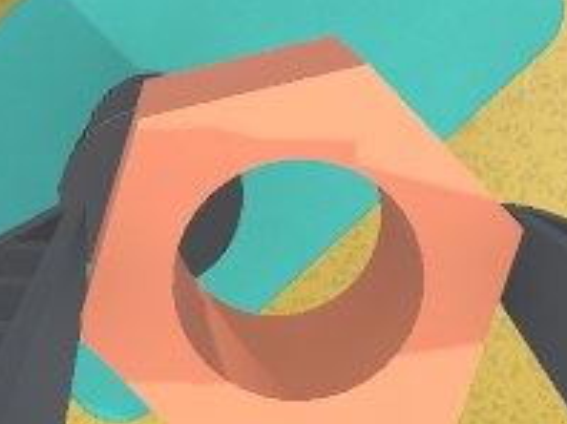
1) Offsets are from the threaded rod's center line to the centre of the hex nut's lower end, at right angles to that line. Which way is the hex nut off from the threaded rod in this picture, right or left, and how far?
Right, 15 mm
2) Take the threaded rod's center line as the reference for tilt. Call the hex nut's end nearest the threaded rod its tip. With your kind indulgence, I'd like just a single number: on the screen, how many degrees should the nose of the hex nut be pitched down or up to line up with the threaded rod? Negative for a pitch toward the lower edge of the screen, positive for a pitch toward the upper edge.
-3°
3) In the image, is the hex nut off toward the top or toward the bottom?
Top
